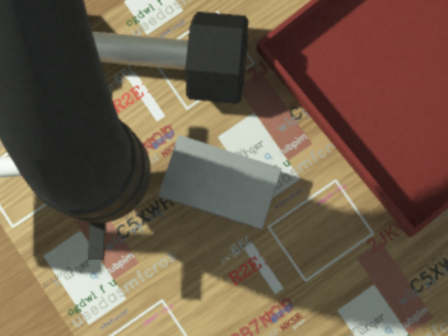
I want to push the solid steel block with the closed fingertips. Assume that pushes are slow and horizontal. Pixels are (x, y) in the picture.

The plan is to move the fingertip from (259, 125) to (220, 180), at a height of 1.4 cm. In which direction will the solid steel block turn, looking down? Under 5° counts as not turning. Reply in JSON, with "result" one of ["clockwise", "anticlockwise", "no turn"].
{"result": "no turn"}
